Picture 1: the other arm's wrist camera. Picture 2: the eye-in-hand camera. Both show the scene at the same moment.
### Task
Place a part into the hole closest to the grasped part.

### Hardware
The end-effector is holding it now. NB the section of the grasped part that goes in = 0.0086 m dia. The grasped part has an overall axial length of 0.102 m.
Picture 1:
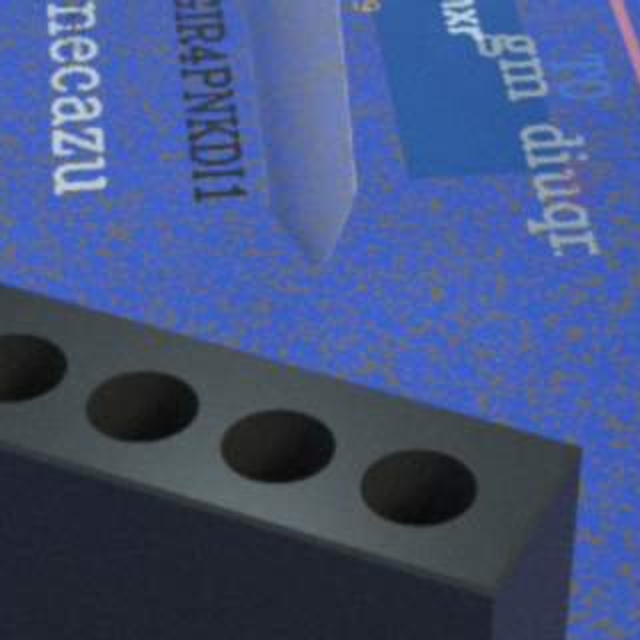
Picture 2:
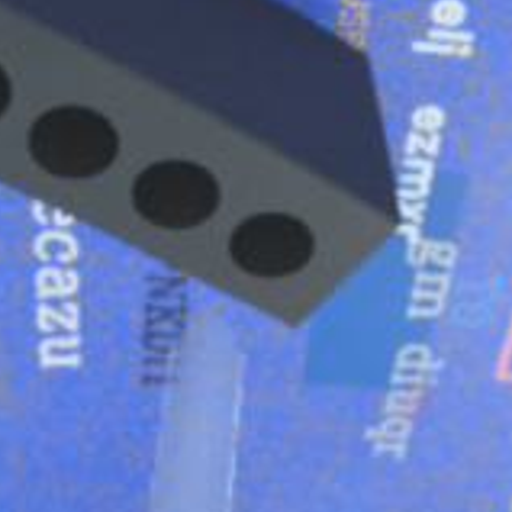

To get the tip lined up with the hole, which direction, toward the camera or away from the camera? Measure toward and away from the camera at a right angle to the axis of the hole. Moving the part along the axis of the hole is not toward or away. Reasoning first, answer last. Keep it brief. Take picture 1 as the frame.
Picture 1: tip at (318, 257), hole at (278, 446)
Picture 2: tip at (211, 309), hole at (175, 195)
Let g be the gap along the axis, d the offset away from picture 1's camera, and s the offset to the right in picture 1
s ≈ 4.6 mm
In picture 1 it looks 18.2 mm out along the axis: 0.77 g + 0.64 d - 0.01 s = 18.2
In picture 2 it looks 13.9 mm out along the axis: 0.6 g - 0.79 d + 0.08 s = 13.9
Solving: g = 23.3 mm, d = 0.5 mm
Final answer: toward
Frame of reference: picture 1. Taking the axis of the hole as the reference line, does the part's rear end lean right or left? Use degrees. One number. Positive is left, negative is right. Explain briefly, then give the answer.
Tip at (318, 257)
20 mm back along its center line: (299, 83)
If it were straight, that would be at (315, 75)
The difference has a component of 16.6 px left
At about 10.97 px/mm, that's 16.6 / 10.97 = 1.5 mm
Its rear end leans asin(1.5 / 20) = 4° that way, so its tip points right
Final answer: 4
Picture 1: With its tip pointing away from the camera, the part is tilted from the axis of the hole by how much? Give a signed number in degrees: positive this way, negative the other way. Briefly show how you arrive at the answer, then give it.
Tip at (318, 257)
20 mm back along its center line: (299, 83)
If it were straight, that would be at (315, 75)
The difference has a component of 7.1 px toward the camera
At about 5.9 px/mm, that's 7.1 / 5.9 = 1.2 mm
Its rear end leans asin(1.2 / 20) = 3° that way, so its tip points away from the camera
Final answer: 3
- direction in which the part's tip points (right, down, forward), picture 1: [0.06, 0.64, 0.77]
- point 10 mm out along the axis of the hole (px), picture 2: (175, 241)
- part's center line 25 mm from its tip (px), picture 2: (193, 471)
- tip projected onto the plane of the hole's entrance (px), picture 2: (209, 194)
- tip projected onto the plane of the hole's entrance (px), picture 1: (321, 441)
